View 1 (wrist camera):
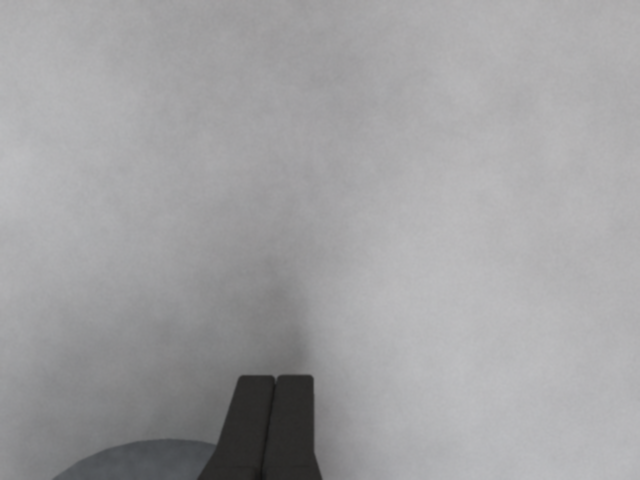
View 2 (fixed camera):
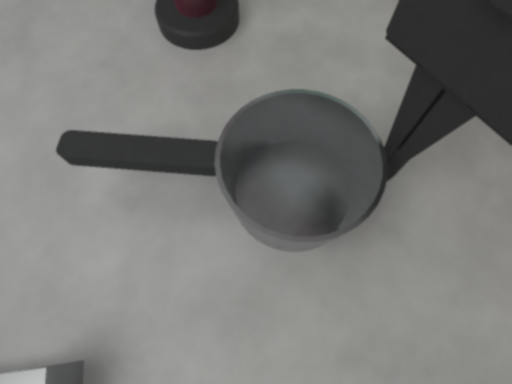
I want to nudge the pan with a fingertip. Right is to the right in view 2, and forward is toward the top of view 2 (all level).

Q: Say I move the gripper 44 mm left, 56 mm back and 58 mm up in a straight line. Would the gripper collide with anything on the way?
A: Yes
